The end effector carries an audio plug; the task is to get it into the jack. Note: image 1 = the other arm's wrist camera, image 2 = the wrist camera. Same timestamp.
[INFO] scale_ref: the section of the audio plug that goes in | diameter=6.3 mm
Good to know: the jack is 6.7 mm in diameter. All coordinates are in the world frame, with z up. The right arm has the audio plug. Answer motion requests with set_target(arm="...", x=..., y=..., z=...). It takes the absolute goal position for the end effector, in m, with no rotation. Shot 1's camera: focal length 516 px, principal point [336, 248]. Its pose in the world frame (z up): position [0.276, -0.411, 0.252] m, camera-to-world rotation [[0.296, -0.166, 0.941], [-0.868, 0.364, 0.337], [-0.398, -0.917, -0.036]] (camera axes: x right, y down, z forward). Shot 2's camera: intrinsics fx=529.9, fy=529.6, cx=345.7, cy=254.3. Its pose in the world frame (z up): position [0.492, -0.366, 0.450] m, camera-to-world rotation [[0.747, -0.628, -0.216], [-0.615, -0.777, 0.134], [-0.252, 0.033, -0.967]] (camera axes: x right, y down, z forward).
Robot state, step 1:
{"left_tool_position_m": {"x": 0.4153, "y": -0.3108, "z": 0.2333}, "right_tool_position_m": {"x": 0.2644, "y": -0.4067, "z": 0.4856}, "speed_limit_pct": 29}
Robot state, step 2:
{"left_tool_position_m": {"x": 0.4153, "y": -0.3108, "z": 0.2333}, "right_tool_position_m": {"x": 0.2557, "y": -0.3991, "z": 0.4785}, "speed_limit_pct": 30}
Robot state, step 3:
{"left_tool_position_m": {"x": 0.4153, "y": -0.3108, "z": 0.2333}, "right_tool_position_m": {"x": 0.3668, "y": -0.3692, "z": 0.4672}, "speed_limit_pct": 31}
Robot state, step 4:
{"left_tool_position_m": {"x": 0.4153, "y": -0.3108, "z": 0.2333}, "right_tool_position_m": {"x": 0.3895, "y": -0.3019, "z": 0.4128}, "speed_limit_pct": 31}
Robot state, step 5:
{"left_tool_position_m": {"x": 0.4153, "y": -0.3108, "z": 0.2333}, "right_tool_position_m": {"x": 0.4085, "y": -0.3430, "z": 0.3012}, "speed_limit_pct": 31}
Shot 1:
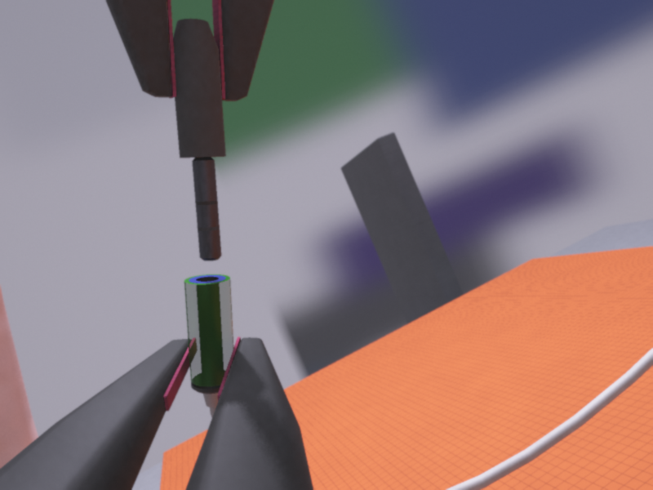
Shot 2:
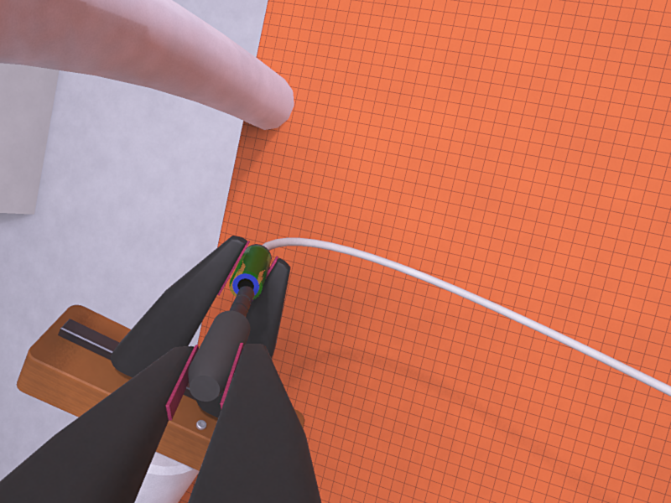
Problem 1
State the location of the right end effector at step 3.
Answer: {"x": 0.3668, "y": -0.3692, "z": 0.4672}
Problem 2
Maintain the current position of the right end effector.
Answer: set_target(arm="right", x=0.4085, y=-0.3430, z=0.3012)
